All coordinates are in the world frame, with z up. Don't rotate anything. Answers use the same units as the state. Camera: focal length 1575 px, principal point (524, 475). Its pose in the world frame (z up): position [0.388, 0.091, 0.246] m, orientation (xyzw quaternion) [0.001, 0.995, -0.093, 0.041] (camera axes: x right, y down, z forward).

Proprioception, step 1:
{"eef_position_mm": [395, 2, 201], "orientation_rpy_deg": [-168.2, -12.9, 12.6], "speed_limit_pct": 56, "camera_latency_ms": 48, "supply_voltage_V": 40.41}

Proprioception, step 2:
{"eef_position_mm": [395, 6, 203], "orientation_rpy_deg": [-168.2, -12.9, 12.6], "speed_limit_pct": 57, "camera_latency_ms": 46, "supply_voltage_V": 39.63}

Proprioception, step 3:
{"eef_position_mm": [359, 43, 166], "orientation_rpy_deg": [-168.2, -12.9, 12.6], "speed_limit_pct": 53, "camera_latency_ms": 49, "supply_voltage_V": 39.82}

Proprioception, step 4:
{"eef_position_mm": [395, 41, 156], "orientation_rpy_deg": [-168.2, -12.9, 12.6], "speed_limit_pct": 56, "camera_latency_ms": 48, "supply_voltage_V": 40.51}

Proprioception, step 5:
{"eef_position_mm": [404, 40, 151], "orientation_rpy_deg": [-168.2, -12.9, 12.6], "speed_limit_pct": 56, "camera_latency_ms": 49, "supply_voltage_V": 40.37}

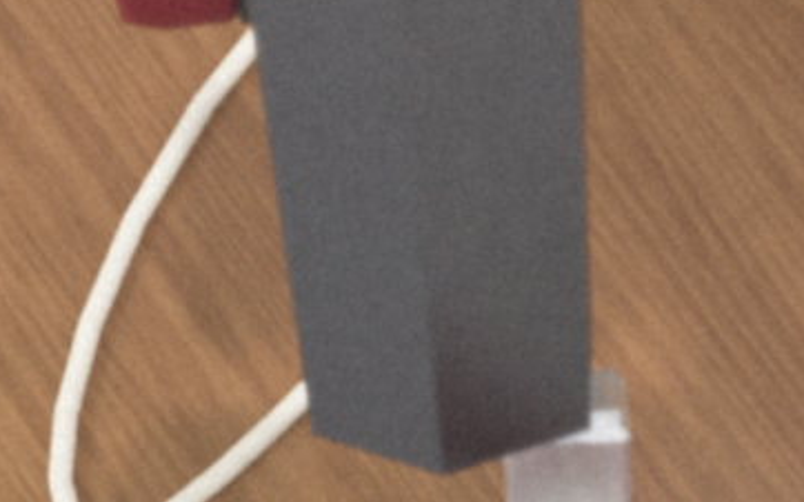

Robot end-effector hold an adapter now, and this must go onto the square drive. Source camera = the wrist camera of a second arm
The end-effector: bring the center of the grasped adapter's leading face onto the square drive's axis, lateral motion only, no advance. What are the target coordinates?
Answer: [396, 40, 151]

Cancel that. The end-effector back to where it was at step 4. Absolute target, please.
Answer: [395, 41, 156]
